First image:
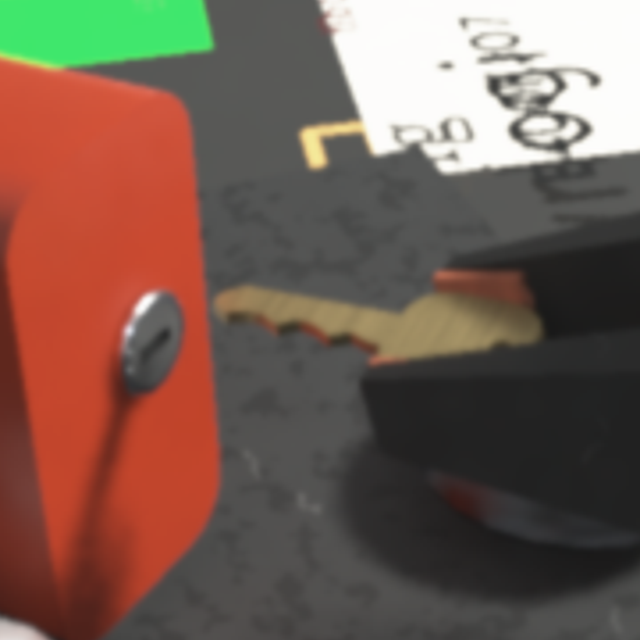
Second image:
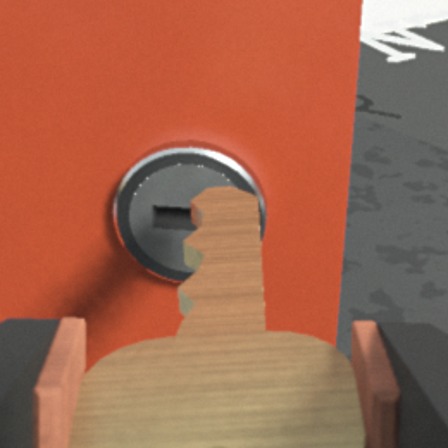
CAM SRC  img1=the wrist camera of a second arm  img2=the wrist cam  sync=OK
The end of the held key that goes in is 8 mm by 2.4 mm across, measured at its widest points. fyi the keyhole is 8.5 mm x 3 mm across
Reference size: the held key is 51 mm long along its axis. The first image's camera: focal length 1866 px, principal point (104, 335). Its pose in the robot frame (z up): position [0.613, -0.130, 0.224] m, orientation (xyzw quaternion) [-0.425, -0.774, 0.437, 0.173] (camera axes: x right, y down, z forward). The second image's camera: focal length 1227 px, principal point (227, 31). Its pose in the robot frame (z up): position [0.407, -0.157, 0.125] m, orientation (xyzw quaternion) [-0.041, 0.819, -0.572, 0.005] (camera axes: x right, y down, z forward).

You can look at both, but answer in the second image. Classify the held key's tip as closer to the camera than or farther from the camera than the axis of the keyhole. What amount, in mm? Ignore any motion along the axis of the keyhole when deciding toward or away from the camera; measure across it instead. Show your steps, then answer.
The second image: leading end at (220, 197), keyhole at (189, 219)
The first image: leading end at (218, 303), keyhole at (155, 344)
Let g be the gap along the axis, d the offset away from the second image's camera, and s the offset to the right in the second image
s ≈ 2.9 mm
In the second image it looks -2.8 mm out along the axis: 0.49 g + 0.87 d - 0.02 s = -2.8
In the first image it looks 7.5 mm out along the axis: 0.86 g + 0.28 d + 0.42 s = 7.5
Solving: g = 10.2 mm, d = -8.9 mm
Final answer: closer, 8.9 mm
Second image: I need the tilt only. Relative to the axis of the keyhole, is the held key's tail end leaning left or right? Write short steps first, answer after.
Leading end at (220, 197)
30 mm back along its center line: (218, 354)
If it were straight, that would be at (191, 369)
The difference has a component of 23.5 px right
At about 12.2 px/mm, that's 23.5 / 12.2 = 1.9 mm
Its tail end leans asin(1.9 / 30) = 4° that way, so its leading end points left
Final answer: right
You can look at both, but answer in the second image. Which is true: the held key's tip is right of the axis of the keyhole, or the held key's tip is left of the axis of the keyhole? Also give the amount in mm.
right, 2.9 mm
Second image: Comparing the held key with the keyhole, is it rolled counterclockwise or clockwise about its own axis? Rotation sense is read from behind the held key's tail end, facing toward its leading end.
counterclockwise
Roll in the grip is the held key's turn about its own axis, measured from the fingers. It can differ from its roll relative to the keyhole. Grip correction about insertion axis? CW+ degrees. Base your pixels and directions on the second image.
+5°
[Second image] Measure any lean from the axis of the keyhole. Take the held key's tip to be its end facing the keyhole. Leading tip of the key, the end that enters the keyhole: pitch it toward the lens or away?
Toward the lens
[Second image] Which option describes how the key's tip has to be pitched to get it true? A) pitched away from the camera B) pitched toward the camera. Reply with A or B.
B
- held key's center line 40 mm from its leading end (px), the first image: (458, 350)
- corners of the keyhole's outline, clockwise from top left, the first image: (139, 350), (169, 323), (170, 339), (140, 366)
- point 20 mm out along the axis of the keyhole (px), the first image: (261, 378)
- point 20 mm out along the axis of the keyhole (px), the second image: (168, 316)
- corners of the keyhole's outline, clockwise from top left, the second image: (152, 204), (226, 210), (225, 233), (152, 227)
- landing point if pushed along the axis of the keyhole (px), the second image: (227, 155)
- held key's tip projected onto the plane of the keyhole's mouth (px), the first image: (164, 288)
